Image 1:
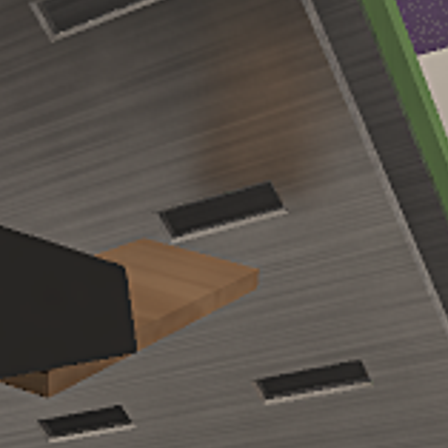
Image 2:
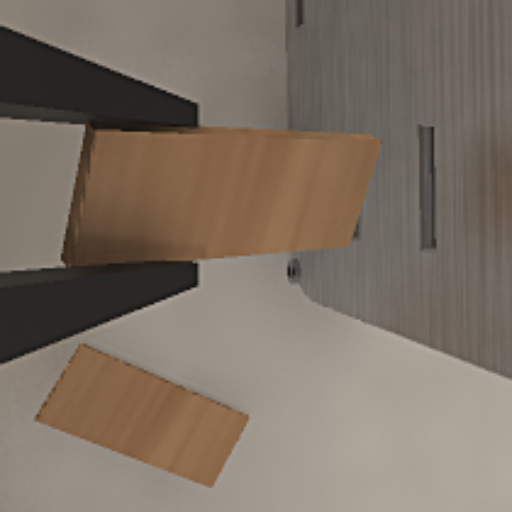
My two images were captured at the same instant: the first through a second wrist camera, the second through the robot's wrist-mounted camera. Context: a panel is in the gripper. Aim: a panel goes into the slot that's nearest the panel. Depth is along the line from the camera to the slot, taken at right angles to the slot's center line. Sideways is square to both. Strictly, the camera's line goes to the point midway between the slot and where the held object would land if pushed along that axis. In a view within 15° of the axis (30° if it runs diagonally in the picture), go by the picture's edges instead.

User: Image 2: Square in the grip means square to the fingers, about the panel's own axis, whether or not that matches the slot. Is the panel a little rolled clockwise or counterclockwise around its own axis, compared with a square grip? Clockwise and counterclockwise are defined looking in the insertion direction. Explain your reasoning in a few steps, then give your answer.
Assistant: Across its tip, its midline runs from (345, 242) to (377, 138)
Square in the fingers, that would run from (362, 249) to (360, 133)
So it's rolled about 26° clockwise
=> clockwise
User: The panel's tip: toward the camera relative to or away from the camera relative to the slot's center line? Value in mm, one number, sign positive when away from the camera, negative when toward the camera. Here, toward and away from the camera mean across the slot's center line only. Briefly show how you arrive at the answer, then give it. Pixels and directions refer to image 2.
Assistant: Image 2: tip at (361, 191), slot at (427, 187)
Image 1: tip at (200, 262), slot at (218, 213)
Let g be the gap along the axis, d the offset away from image 2's camera, and s the offset downward in image 2
s ≈ 0.4 mm
In image 2 it looks 9.0 mm out along the axis: 0.9 g + 0.44 d = 9.0
In image 1 it looks 1.8 mm across the axis (right is positive): 0.86 d + 0.51 s = 1.8
Solving: g = 9.1 mm, d = 1.9 mm
=> 1.9
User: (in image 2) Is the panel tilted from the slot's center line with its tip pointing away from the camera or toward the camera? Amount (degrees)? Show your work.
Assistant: If it were straight, the panel would be seen about 69° from end-on
It's seen about 49° from end-on
Its tail end leans 69 - 49 = 20° toward the camera, so its tip points away from the camera
=> away, 20°
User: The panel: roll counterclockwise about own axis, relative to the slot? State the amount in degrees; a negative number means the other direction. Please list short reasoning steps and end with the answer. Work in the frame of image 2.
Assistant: Across its tip, its midline runs from (345, 242) to (377, 138)
Matched to the slot, that would run from (362, 249) to (360, 133)
So it's rolled about 26° clockwise
=> -26
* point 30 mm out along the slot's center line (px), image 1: (111, 355)
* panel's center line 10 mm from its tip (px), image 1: (154, 282)
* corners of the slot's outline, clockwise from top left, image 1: (156, 215), (269, 184), (282, 210), (170, 240)
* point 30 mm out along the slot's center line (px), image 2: (206, 191)
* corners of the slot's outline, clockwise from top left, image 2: (420, 126), (432, 124), (434, 249), (422, 248)
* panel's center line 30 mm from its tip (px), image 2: (150, 195)
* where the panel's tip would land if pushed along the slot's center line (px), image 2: (421, 190)
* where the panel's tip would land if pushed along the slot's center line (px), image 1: (227, 225)
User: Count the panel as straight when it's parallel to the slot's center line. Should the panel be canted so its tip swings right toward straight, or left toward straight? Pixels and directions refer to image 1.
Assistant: Left
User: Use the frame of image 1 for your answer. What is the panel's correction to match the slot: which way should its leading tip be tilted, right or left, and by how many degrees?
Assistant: Left, 17 degrees
